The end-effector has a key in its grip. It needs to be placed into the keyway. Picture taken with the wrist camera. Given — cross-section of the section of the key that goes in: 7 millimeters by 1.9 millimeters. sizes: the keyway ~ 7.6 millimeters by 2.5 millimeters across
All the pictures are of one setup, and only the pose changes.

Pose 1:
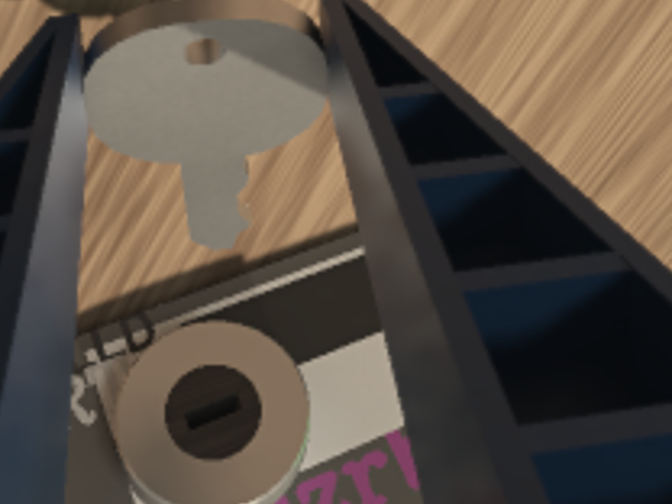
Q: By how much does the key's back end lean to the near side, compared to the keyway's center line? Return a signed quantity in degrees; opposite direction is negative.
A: 3.3
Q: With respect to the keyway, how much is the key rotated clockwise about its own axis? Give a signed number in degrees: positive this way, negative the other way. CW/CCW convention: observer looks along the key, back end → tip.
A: 16.6
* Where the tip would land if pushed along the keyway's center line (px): (213, 411)

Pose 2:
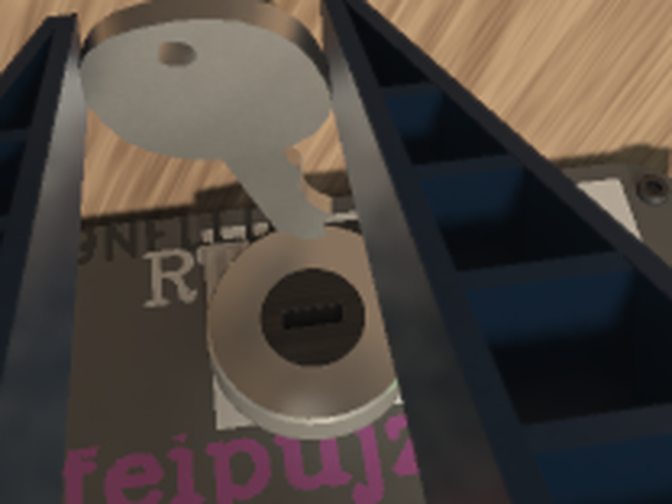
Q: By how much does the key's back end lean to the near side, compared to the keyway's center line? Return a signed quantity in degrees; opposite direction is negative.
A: 4.2
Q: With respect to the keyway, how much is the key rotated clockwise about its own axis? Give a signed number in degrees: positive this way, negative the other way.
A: 10.0
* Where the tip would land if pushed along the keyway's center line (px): (317, 325)

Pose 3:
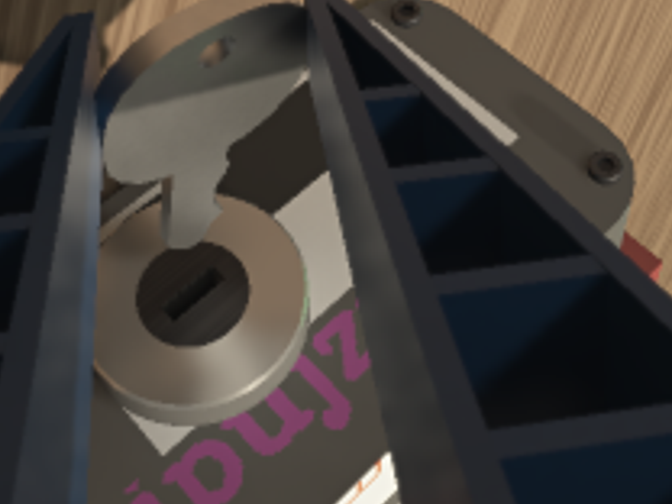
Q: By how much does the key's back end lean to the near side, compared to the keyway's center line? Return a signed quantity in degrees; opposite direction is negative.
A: 4.8
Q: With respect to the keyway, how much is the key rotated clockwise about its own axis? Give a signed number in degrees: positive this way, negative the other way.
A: 7.9
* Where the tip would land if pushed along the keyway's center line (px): (194, 263)

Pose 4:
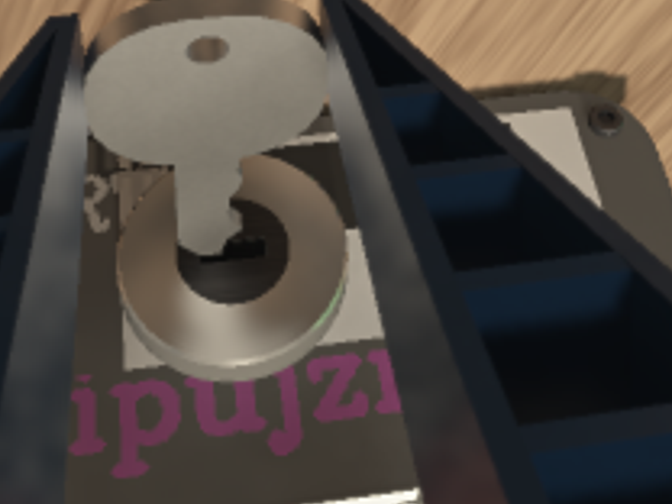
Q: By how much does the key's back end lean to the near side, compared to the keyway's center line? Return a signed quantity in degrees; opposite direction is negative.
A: -0.6
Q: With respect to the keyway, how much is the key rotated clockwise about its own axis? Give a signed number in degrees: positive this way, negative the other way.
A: -1.1
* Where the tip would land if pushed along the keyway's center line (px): (210, 253)

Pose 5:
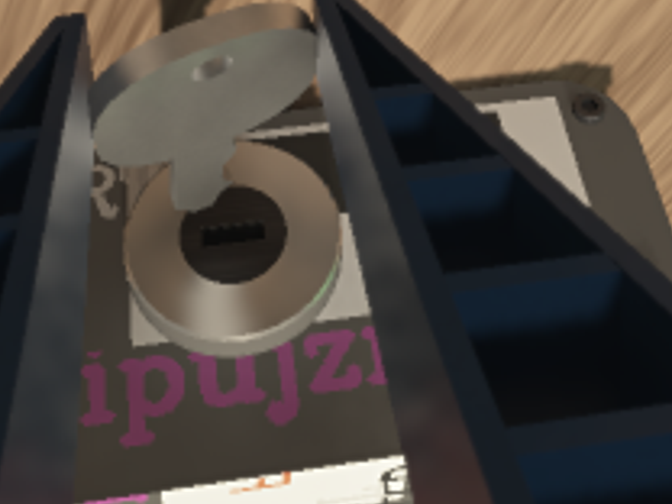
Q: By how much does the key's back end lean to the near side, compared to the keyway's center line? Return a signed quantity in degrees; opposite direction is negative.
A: 11.0
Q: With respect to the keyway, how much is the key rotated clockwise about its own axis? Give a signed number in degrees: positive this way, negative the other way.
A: -16.5
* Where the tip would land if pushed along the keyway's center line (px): (205, 234)

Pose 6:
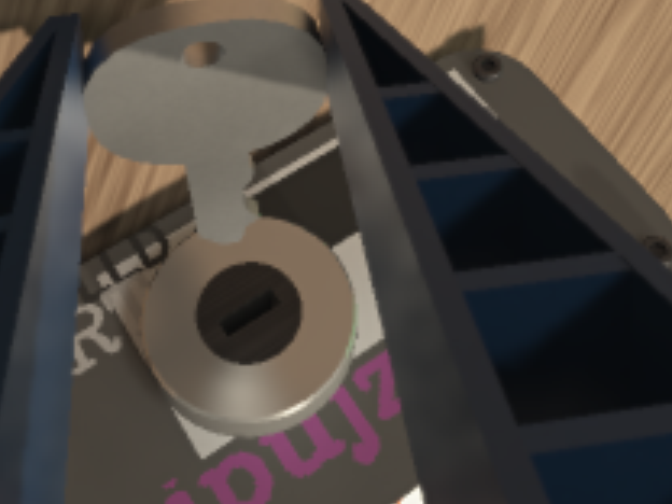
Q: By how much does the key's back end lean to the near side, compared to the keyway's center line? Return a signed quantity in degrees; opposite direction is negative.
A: 1.6
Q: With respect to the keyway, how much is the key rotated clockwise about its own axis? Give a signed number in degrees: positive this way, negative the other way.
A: 22.3
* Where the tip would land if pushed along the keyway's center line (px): (237, 303)

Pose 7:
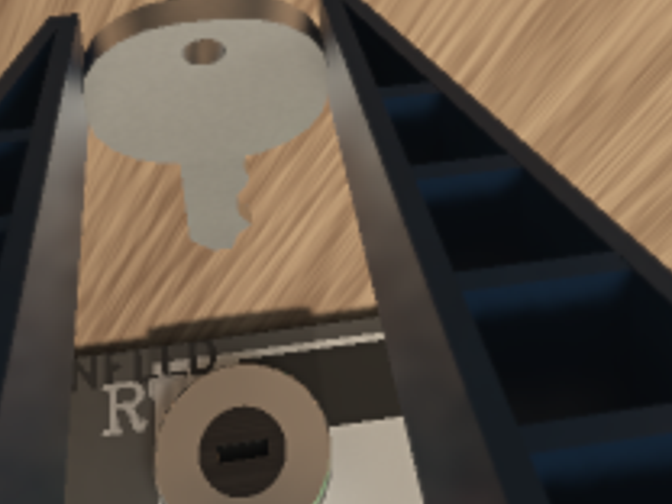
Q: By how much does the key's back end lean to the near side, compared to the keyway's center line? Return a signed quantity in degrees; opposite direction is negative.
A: 0.0
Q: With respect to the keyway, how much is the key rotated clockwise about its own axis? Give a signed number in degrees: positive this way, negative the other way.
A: 0.0
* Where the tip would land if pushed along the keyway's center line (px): (242, 451)

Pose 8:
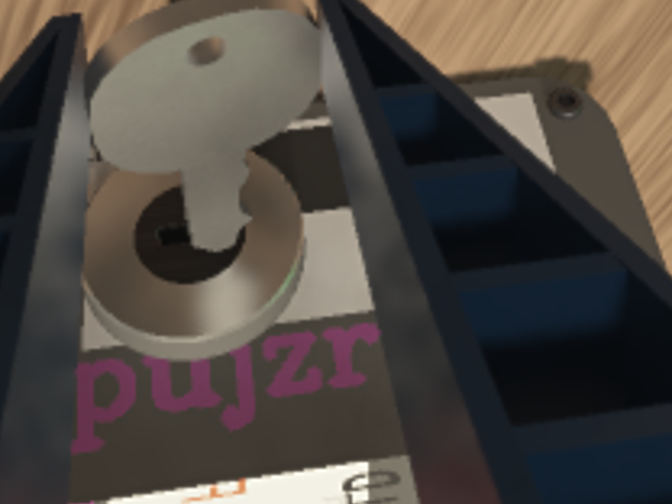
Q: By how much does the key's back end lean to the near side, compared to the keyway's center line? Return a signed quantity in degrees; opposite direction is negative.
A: 3.1
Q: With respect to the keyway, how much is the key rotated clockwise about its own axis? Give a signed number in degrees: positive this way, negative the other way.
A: -13.2
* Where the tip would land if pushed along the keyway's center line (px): (223, 252)
